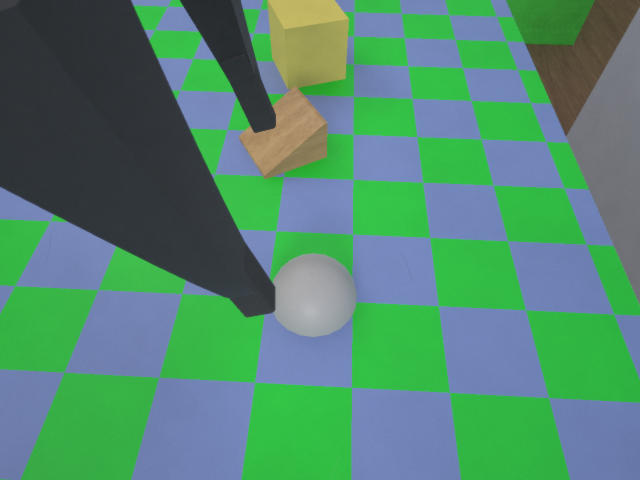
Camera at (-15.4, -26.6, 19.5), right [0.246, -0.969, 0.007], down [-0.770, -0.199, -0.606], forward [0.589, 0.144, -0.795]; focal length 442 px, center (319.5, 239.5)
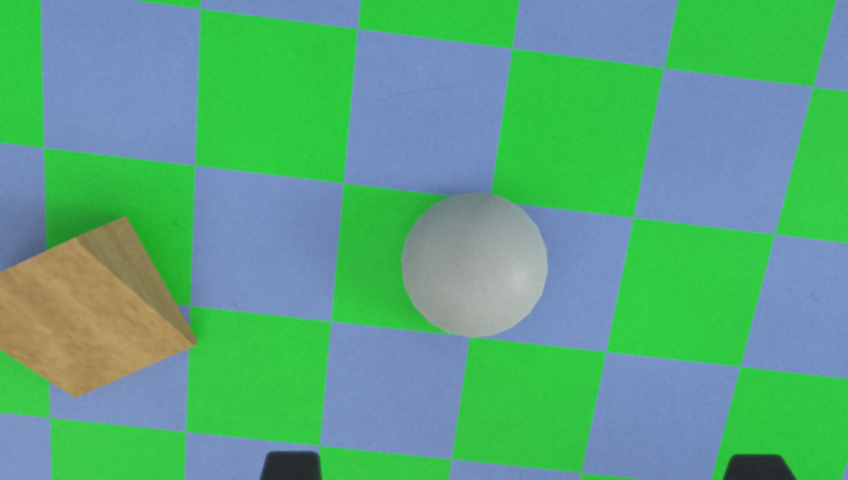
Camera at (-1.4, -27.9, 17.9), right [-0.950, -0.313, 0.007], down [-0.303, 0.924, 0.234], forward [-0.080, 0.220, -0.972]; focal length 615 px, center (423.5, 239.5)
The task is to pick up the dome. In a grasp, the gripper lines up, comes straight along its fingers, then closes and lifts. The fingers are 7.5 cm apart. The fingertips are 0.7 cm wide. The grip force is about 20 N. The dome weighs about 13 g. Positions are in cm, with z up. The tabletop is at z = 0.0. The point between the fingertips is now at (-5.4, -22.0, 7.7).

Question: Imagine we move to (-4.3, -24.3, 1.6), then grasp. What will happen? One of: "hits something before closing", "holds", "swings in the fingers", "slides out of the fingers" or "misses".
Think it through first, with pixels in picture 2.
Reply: Open fingertips: (340, 253) and (614, 256)
Their height above the table: 1.6 cm
Way in: clear.
The fingers overlap it by 0.7 cm from their tips.
They meet a corner or a slope.
That's too steep for friction to hold.
Answer: slides out of the fingers

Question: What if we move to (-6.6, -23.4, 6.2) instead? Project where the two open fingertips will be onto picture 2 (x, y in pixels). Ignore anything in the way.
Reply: (410, 385) and (772, 388)

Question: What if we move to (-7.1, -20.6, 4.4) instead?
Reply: (391, 457) and (695, 459)

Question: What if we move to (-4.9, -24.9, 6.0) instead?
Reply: (350, 290) and (720, 293)

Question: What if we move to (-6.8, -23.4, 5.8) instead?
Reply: (416, 378) and (765, 380)
